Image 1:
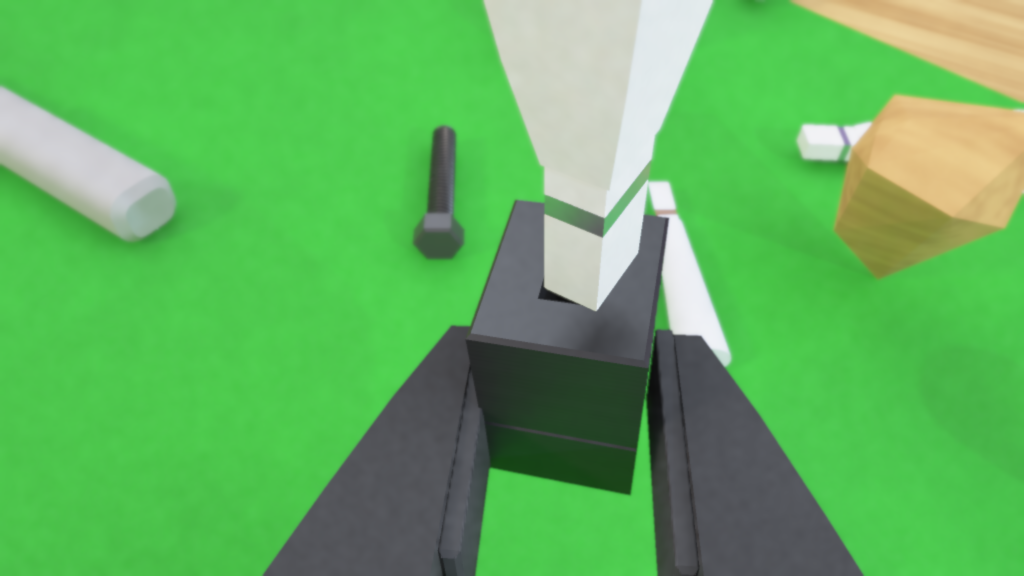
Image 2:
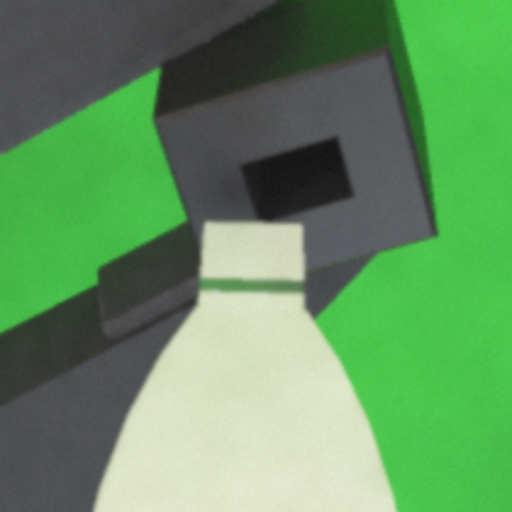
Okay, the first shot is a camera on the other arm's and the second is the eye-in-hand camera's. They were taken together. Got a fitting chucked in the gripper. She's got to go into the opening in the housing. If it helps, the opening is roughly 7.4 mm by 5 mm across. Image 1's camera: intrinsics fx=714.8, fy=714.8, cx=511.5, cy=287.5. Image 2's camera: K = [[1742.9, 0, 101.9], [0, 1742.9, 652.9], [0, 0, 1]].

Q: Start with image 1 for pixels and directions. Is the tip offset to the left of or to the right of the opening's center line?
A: Right
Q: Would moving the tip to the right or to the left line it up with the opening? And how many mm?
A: Left, 1.5 mm
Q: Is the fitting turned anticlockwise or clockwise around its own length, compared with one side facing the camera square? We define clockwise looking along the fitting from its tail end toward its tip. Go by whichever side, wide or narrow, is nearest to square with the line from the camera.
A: Clockwise
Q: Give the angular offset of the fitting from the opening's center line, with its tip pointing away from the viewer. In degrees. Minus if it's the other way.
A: 0
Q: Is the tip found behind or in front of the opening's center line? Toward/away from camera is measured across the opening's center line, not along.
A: In front
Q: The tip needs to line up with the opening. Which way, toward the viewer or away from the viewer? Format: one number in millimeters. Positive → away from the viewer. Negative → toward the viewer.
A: 4.3
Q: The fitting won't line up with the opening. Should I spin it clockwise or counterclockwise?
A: Spin it 19° counterclockwise.
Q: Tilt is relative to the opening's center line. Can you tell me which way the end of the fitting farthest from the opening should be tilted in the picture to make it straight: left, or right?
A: Left
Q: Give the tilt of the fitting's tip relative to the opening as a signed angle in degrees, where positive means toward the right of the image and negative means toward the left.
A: -2°
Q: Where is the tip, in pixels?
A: [591, 272]
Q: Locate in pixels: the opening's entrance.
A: [574, 271]
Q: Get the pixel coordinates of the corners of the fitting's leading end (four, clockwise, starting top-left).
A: [587, 235], [637, 255], [596, 313], [544, 289]
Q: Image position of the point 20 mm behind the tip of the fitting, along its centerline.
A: [608, 43]
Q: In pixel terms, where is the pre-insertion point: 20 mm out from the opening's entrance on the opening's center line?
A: [573, 71]
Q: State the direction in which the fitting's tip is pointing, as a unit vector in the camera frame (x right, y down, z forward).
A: [0.03, 0.65, 0.76]
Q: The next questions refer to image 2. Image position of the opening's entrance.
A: [297, 181]
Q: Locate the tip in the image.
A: [252, 250]
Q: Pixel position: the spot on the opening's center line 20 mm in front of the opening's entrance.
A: [296, 314]
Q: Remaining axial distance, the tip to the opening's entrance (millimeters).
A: 4.6 mm
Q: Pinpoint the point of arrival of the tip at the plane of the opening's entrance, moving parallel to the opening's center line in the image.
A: [253, 222]
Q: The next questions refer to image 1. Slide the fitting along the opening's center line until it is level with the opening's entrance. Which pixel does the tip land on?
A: [590, 309]
